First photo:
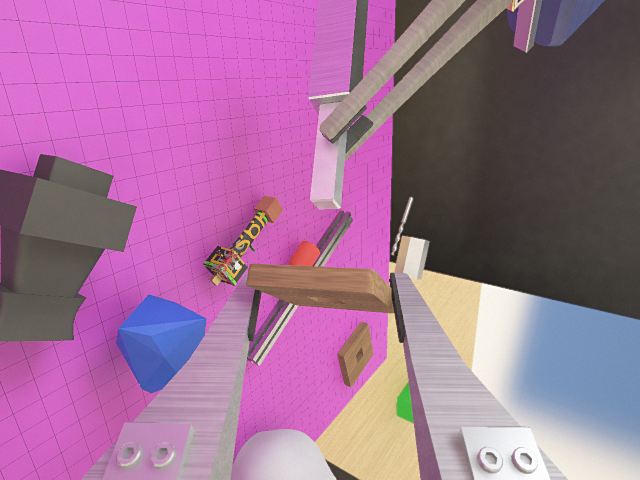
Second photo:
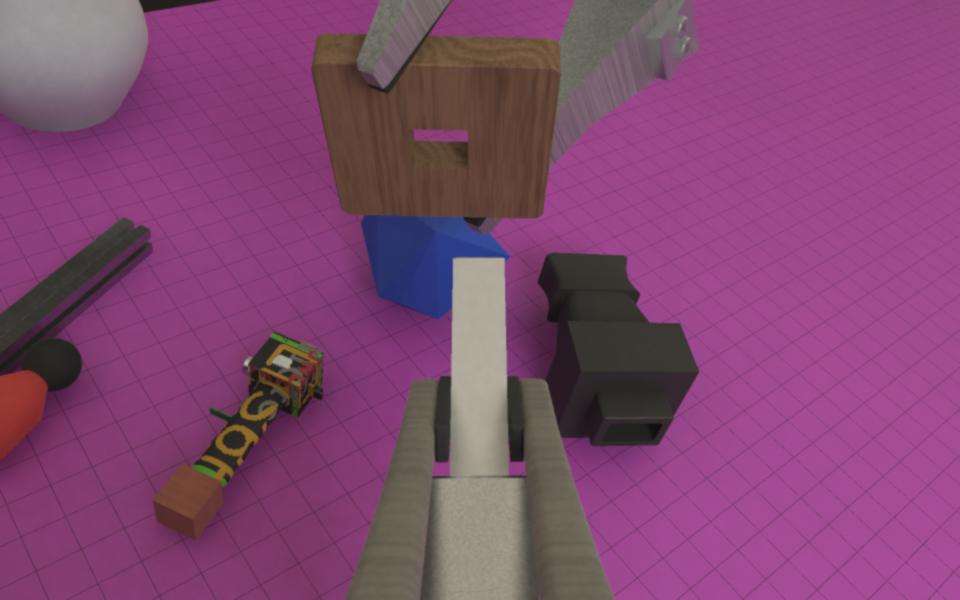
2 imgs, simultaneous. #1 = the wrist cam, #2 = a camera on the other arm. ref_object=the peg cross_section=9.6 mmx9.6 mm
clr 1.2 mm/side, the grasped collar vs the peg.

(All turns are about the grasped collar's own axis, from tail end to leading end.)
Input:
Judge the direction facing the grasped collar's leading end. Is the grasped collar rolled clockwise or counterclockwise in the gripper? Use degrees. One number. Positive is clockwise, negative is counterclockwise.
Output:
19
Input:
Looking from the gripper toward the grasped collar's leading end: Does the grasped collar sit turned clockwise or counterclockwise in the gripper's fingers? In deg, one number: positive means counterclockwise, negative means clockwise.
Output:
19
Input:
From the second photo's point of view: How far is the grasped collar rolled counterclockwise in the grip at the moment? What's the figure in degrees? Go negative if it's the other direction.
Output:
-19
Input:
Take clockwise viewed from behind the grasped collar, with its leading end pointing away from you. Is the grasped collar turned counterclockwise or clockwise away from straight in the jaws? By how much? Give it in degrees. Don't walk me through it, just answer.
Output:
counterclockwise, 19°
